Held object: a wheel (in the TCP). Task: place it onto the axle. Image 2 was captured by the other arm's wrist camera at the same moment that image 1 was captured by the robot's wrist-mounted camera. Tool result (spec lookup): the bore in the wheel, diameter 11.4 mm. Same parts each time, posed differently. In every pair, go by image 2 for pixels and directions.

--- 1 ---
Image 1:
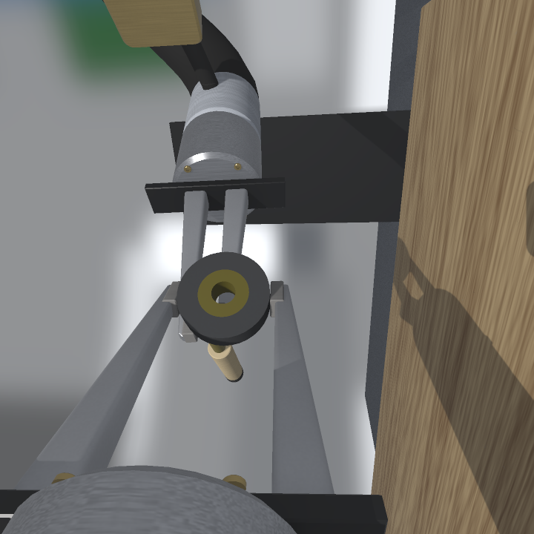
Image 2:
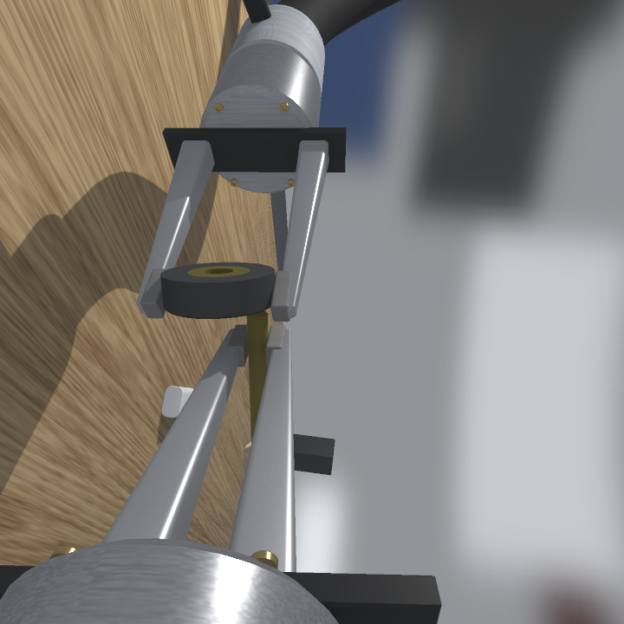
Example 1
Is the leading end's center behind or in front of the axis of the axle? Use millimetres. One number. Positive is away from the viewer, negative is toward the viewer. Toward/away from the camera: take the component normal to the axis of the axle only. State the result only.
-1
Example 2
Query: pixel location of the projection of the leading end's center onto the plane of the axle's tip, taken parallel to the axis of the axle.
(221, 313)
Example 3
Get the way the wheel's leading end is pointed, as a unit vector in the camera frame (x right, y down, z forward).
[0.00, 0.96, 0.26]
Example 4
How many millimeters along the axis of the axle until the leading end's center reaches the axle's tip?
4 mm

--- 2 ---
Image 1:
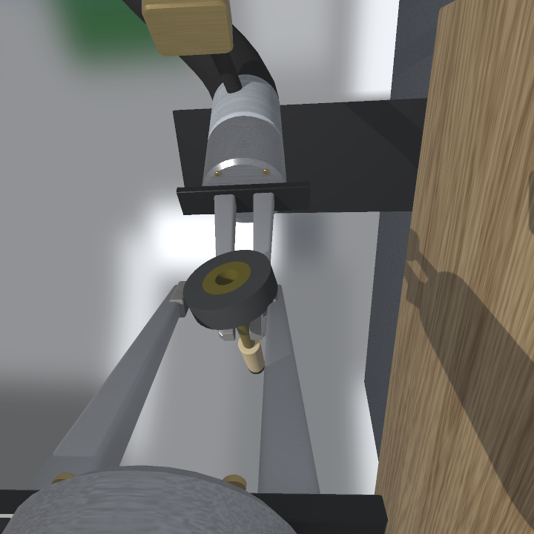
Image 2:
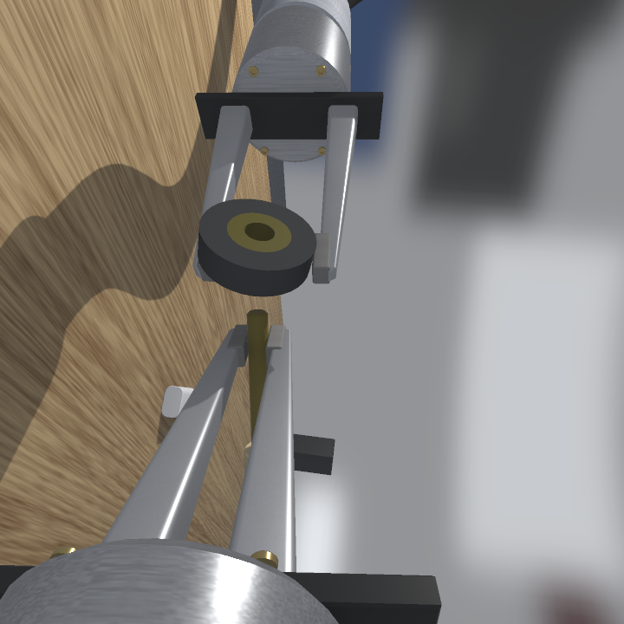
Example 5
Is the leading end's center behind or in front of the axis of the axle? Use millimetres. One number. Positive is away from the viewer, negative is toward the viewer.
-2
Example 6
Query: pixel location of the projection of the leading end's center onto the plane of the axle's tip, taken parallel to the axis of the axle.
(256, 312)
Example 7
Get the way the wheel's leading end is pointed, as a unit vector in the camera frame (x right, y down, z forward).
[-0.23, 0.69, 0.68]
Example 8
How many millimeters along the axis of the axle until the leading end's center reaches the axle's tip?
22 mm

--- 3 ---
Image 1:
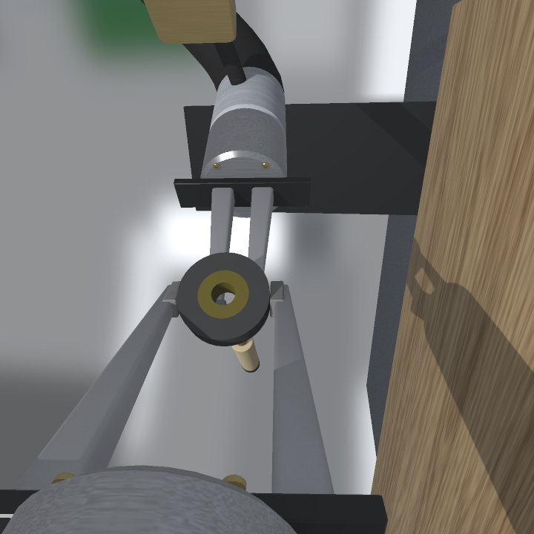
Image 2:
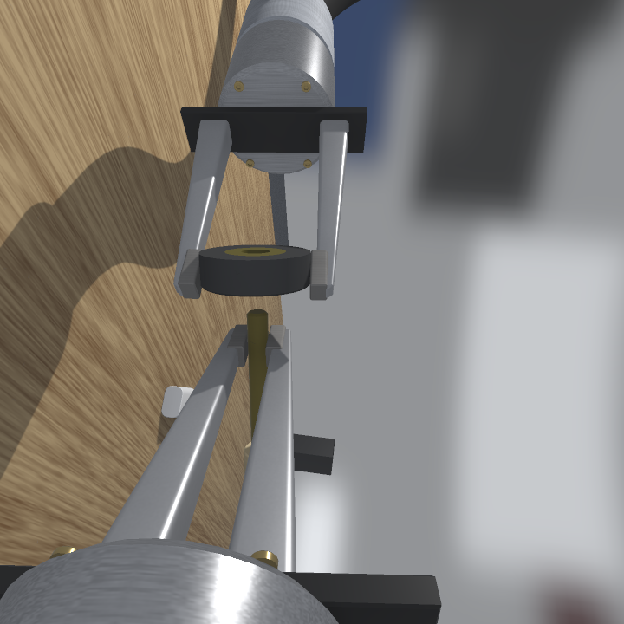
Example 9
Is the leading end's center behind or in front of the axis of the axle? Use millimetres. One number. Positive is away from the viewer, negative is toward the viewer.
0
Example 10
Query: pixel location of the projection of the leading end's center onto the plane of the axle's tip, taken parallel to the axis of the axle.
(257, 311)
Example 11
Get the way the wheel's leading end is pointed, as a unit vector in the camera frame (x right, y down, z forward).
[-0.01, 0.96, 0.27]
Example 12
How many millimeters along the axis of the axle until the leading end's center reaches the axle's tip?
11 mm

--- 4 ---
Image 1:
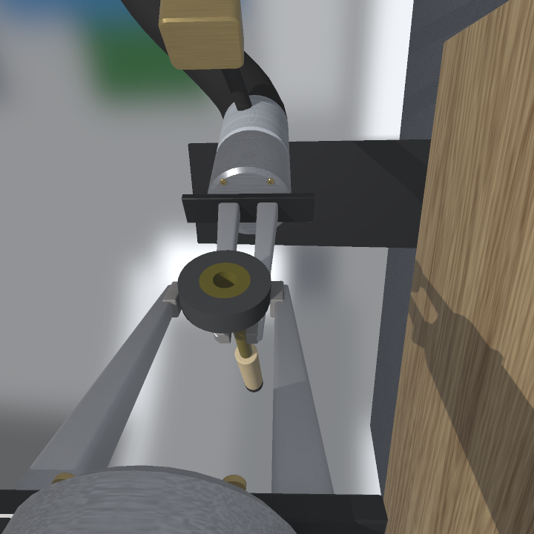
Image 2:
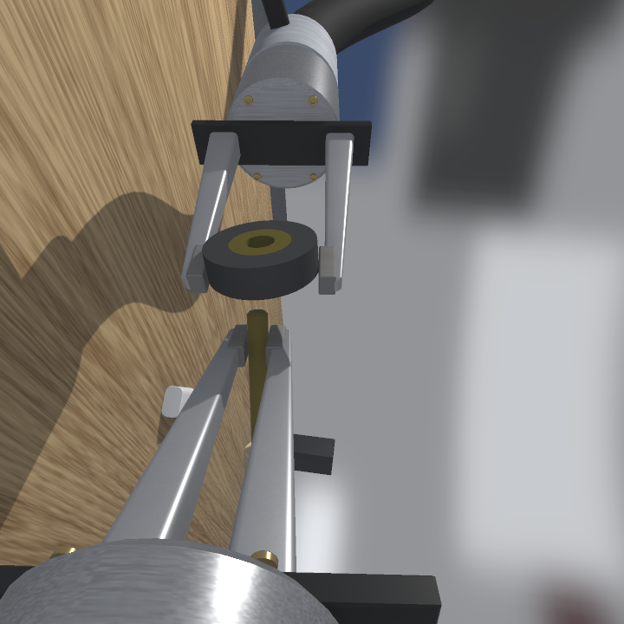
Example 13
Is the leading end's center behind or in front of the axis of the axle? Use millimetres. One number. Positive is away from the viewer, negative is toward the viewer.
-2
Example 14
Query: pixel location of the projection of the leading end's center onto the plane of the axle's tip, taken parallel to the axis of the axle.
(265, 312)
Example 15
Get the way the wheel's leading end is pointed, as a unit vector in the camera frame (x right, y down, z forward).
[0.07, 0.84, 0.54]
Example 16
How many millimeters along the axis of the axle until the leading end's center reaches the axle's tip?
17 mm

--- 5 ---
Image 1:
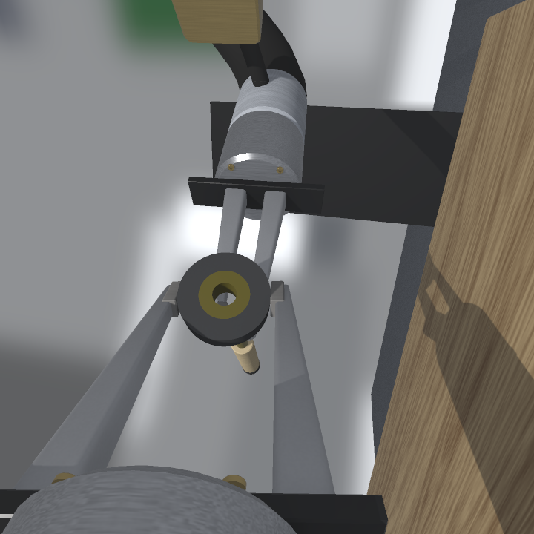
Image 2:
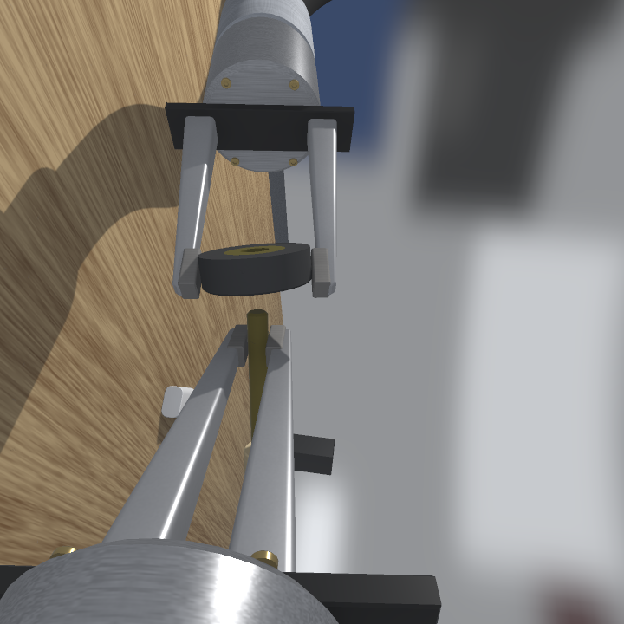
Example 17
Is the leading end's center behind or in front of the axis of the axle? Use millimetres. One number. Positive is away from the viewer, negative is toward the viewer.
-1
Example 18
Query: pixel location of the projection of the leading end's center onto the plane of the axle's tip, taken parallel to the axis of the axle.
(258, 312)
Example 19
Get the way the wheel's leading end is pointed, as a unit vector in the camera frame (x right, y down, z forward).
[0.07, 0.96, 0.26]
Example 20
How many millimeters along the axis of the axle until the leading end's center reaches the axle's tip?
12 mm

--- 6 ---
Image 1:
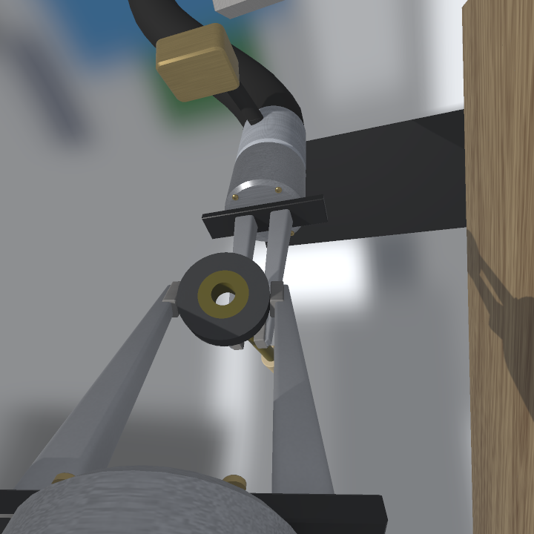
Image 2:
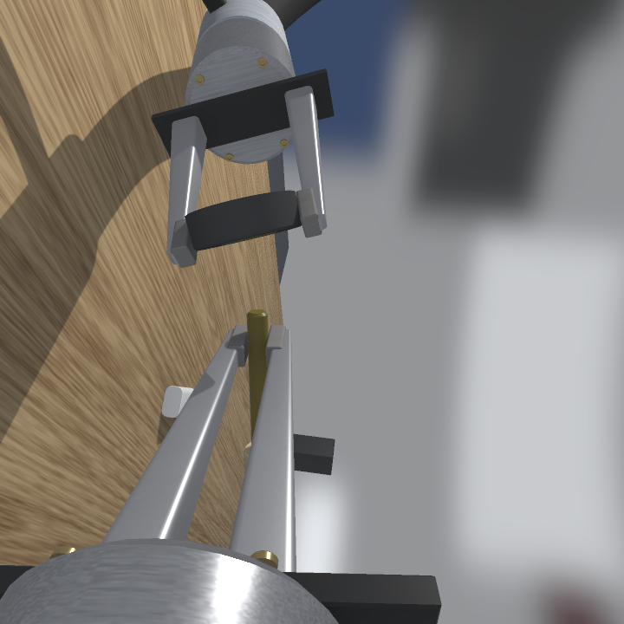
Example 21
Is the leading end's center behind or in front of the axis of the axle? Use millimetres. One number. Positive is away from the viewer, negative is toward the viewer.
1
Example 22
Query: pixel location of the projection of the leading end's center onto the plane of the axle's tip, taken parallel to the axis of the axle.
(252, 310)
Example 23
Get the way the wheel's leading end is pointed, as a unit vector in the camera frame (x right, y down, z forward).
[0.23, 0.96, 0.16]
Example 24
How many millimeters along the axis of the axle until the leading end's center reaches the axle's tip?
30 mm
